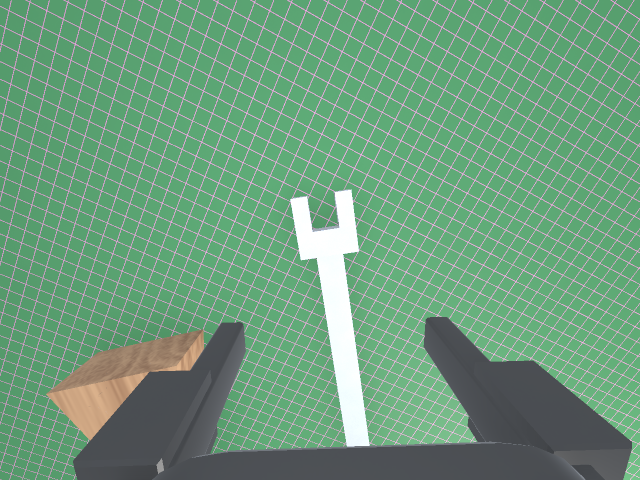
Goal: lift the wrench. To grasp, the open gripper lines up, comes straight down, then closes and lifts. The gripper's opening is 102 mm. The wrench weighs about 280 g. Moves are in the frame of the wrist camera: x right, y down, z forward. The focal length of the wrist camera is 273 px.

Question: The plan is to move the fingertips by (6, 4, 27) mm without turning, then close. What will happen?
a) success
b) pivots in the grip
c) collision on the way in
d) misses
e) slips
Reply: a

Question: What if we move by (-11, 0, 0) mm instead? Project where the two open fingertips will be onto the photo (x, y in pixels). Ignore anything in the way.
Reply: (226, 336) and (404, 331)
